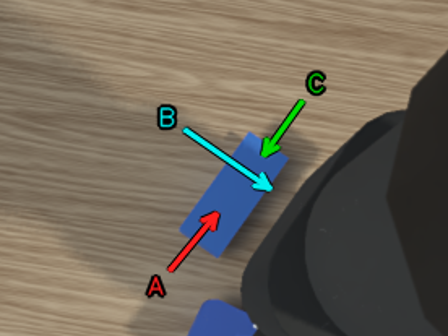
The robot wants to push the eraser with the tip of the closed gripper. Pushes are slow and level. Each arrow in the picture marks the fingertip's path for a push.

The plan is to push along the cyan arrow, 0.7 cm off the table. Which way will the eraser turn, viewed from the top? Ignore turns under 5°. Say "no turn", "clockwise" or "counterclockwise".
clockwise
